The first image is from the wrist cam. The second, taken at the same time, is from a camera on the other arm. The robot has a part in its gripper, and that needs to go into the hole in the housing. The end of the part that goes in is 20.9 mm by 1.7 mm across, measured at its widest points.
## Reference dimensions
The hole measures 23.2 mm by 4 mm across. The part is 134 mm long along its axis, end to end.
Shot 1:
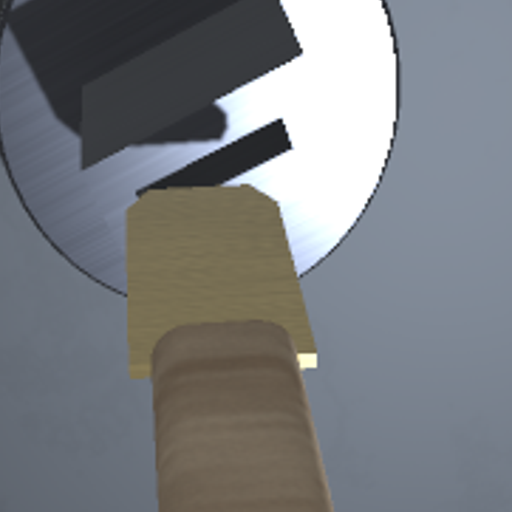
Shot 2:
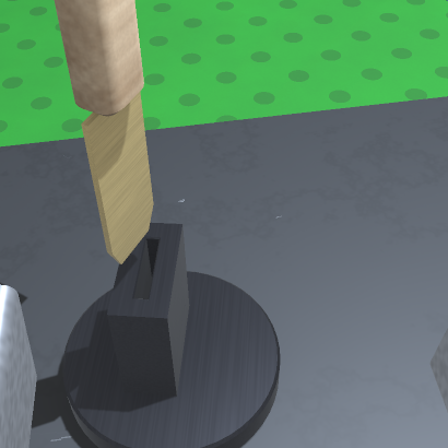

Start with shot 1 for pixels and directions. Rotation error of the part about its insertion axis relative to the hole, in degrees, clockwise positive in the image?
+23

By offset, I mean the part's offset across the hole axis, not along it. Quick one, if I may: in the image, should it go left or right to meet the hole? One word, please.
right

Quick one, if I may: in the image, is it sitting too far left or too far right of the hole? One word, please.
left

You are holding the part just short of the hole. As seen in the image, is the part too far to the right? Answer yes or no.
No

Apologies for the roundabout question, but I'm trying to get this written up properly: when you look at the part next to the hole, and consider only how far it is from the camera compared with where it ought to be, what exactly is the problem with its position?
It's too close to the camera

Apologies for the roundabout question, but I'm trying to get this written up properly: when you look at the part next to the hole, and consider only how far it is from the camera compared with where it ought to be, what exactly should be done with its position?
Move it farther from the camera
